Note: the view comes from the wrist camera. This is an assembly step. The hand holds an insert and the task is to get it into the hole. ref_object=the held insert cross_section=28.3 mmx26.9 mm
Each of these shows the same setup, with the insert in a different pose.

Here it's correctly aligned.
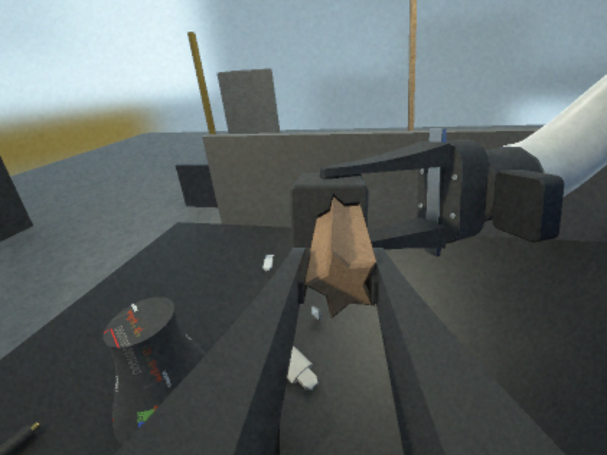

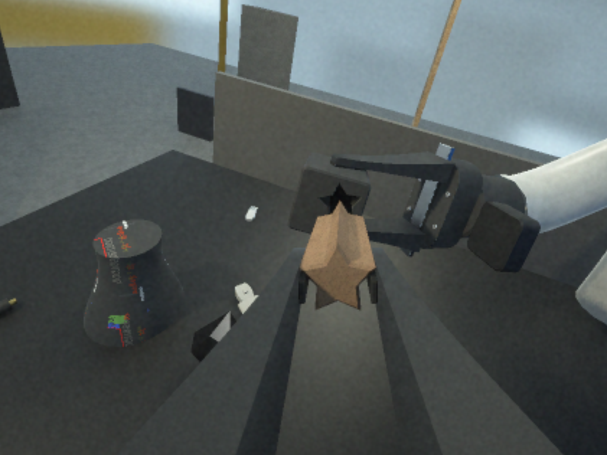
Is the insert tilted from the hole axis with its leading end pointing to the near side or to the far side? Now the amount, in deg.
10° to the far side
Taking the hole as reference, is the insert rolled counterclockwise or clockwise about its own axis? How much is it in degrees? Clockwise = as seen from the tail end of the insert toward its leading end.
1° clockwise
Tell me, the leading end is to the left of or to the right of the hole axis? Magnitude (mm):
1.0 mm right
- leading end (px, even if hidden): [340, 223]
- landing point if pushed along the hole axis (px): [341, 209]

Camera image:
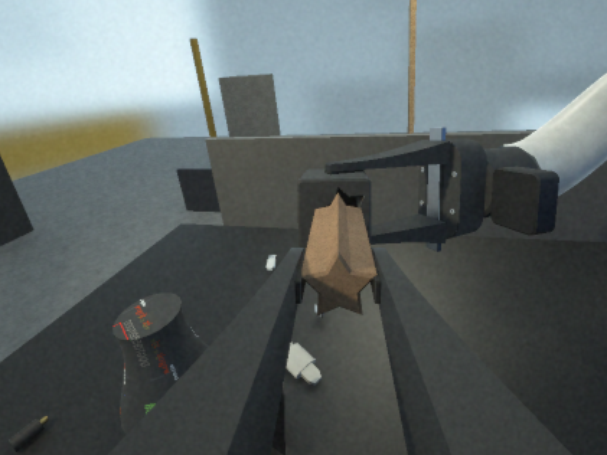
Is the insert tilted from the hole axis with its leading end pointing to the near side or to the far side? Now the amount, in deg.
3° to the near side
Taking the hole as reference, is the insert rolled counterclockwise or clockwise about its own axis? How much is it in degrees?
17° clockwise
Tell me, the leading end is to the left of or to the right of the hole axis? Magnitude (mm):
4.8 mm left
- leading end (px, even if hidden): [338, 215]
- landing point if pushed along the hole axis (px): [338, 209]

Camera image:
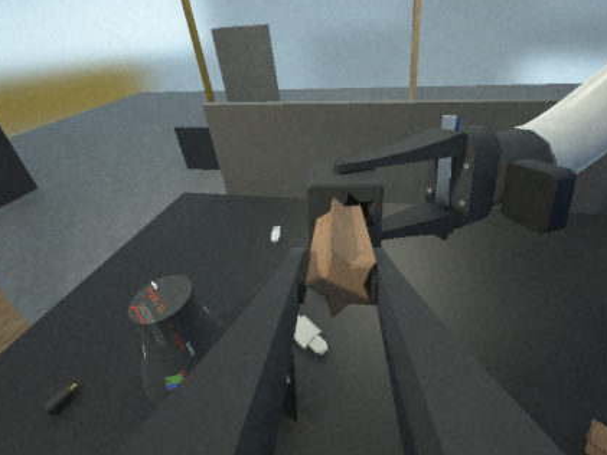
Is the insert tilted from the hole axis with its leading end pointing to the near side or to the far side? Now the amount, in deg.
8° to the far side
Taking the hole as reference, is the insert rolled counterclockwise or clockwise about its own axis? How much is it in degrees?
0°
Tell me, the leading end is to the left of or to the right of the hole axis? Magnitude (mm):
9.9 mm left
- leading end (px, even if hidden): [340, 218]
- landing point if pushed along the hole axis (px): [340, 213]

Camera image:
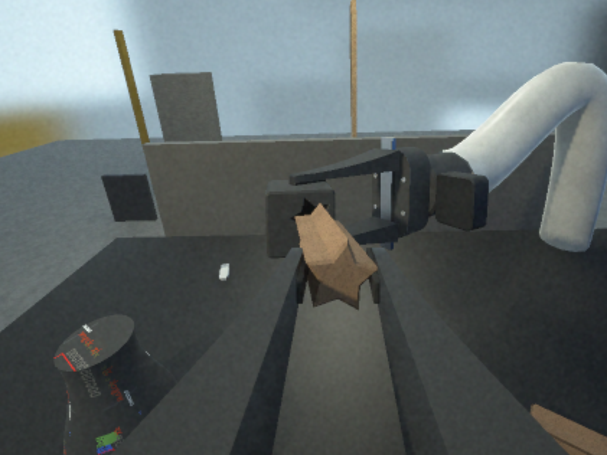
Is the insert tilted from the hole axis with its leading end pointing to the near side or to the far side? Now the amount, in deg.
4° to the far side
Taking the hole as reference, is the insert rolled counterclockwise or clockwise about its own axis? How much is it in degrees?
28° clockwise
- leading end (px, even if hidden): [316, 225]
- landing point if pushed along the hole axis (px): [311, 213]

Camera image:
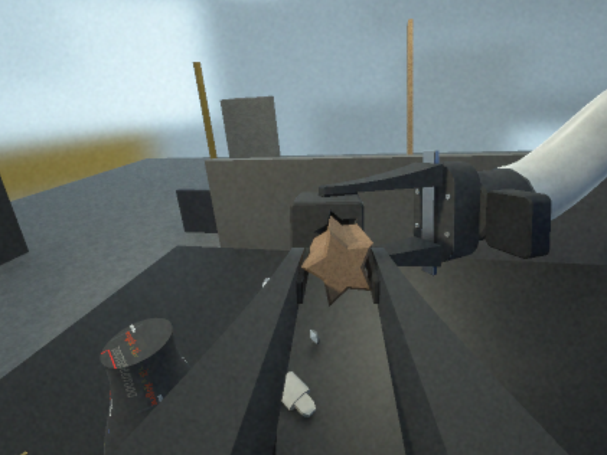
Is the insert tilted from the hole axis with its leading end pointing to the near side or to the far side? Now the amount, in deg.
9° to the far side
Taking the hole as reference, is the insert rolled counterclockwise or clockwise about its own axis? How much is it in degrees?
0°
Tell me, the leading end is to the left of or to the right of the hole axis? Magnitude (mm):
0.0 mm
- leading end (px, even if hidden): [338, 238]
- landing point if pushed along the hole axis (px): [337, 232]

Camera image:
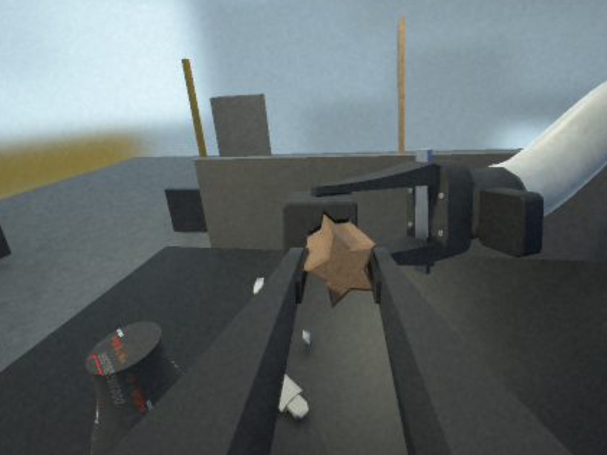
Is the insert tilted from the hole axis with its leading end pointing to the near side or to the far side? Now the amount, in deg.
8° to the far side
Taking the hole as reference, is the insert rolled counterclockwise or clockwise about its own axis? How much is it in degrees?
0°
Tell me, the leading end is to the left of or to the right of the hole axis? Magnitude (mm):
0.0 mm
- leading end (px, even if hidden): [331, 236]
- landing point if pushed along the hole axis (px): [331, 232]

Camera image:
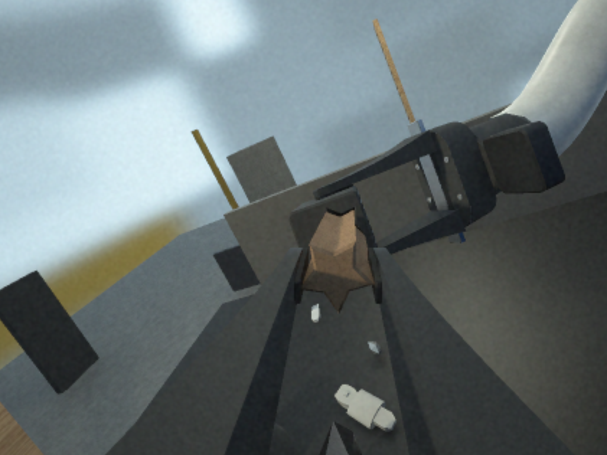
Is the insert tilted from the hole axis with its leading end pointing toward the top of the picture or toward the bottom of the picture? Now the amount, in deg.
0°
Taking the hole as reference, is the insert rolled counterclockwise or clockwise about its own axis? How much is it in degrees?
3° counterclockwise
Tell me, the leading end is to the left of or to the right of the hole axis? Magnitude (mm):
0.2 mm right
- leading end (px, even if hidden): [341, 229]
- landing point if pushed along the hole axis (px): [342, 226]
